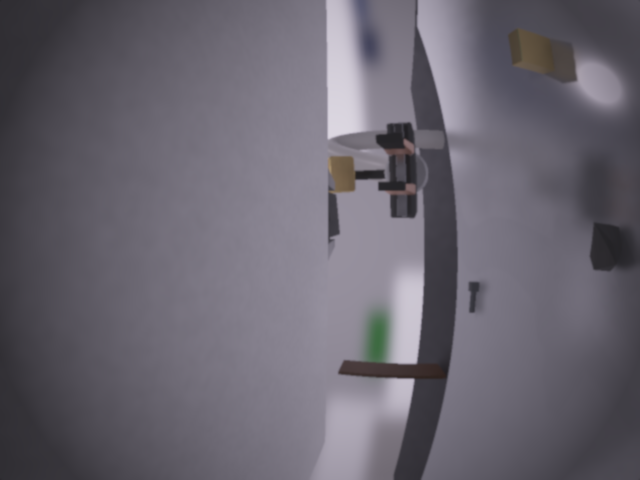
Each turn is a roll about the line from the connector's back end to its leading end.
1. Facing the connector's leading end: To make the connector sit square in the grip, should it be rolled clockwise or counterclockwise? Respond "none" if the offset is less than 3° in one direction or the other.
counterclockwise
